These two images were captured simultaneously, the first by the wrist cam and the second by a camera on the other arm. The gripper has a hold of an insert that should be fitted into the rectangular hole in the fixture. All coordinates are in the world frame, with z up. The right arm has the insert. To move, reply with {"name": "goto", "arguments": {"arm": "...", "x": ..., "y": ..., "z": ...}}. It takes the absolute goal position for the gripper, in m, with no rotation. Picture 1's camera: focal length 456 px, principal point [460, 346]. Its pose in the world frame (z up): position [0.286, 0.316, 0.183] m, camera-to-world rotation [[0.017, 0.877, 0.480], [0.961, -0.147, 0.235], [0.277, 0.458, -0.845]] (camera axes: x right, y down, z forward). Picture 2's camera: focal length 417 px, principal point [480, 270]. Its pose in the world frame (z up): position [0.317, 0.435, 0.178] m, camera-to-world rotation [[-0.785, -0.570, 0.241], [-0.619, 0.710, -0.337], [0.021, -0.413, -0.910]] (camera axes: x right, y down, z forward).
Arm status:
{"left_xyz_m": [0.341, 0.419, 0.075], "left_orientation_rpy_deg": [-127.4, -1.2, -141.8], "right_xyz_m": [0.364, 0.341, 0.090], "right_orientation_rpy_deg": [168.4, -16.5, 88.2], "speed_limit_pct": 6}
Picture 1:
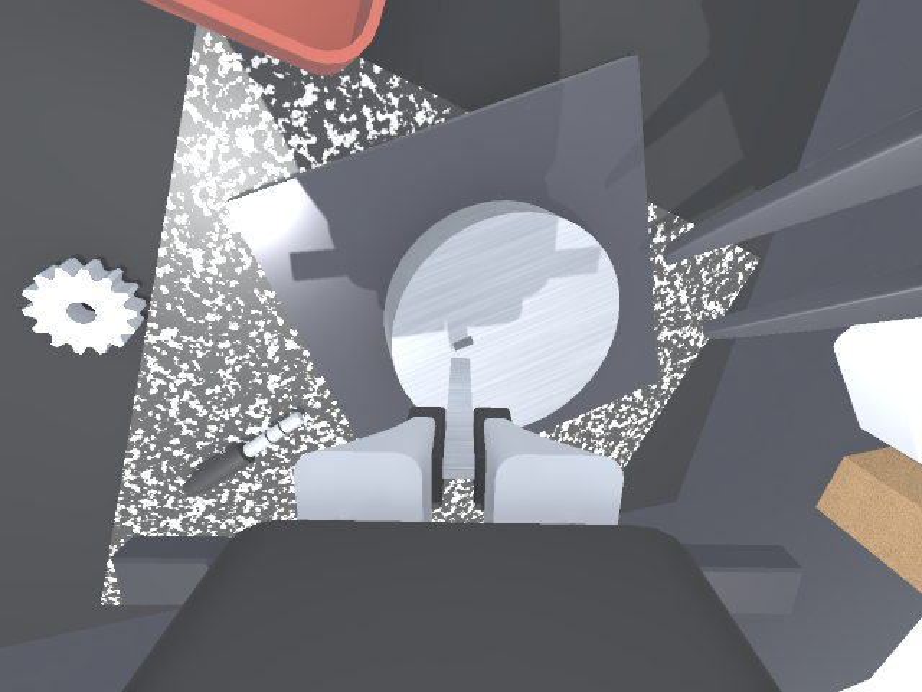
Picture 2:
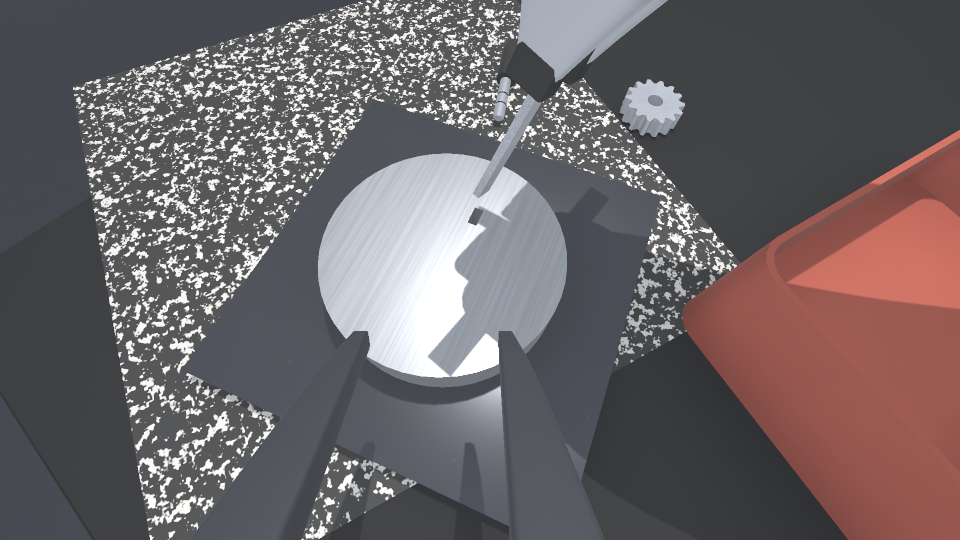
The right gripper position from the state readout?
[0.364, 0.341, 0.090]
